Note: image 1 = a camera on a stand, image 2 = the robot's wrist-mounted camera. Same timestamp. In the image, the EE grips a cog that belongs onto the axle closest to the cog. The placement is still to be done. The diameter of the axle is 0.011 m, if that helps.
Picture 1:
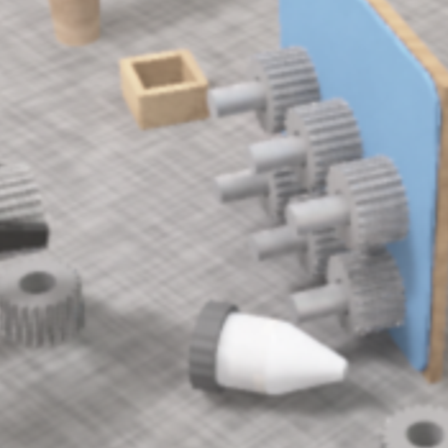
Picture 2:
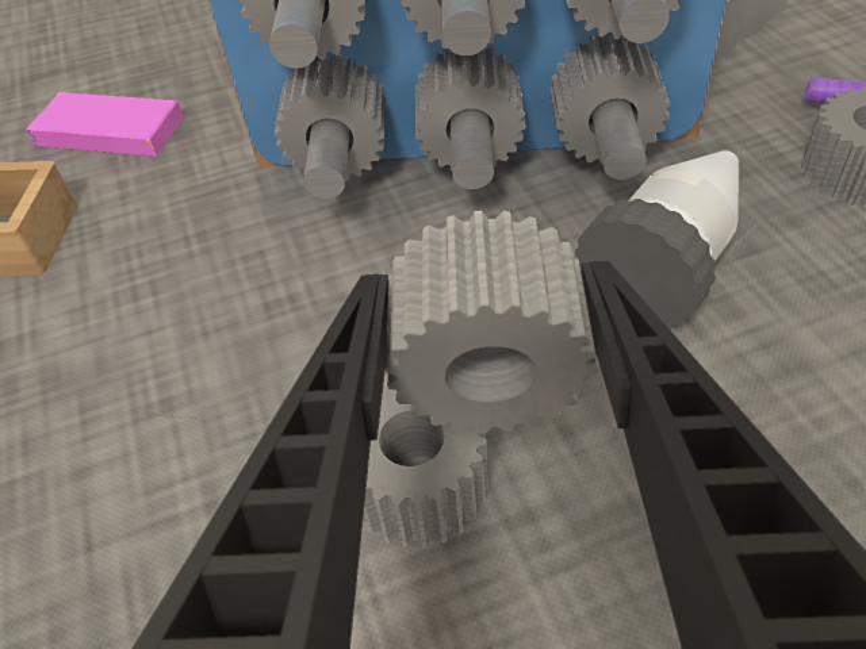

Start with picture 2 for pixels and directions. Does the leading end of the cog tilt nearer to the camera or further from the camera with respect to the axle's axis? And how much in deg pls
0°

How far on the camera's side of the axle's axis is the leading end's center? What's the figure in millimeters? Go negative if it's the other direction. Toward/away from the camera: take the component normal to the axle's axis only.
0.0
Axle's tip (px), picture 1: [250, 160]
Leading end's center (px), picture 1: [35, 206]
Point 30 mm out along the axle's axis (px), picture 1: [170, 177]
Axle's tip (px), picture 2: [466, 33]
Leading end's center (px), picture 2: [484, 282]
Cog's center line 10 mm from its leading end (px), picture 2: [487, 329]
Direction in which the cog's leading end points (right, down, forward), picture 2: [-0.01, -0.76, 0.65]
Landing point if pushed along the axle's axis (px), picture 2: [466, 33]
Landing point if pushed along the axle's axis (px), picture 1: [250, 160]
